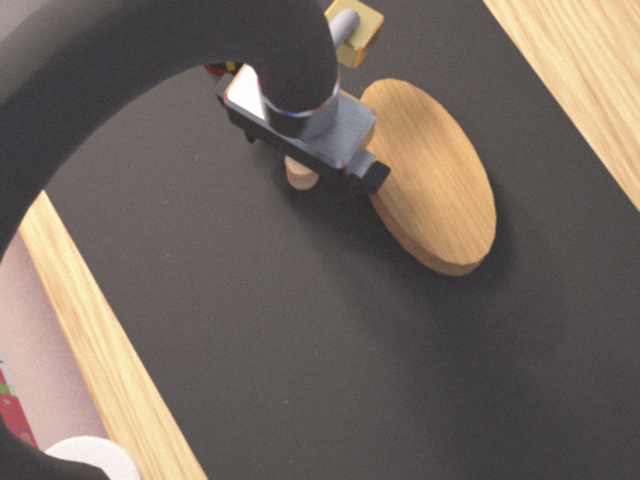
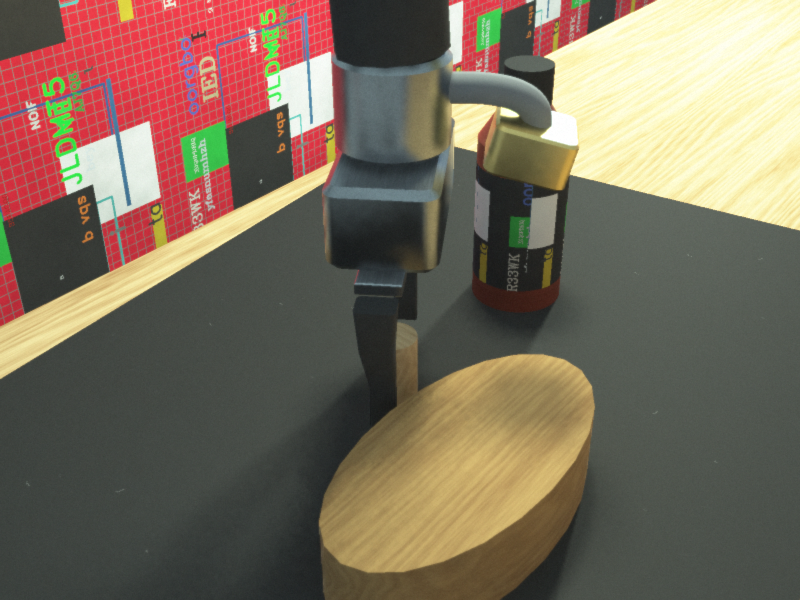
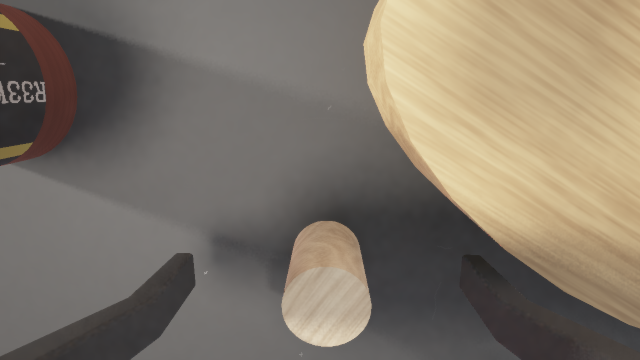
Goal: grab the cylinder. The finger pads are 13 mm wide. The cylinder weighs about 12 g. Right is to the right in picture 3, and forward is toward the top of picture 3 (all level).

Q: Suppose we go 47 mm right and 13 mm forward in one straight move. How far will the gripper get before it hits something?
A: About 9 mm
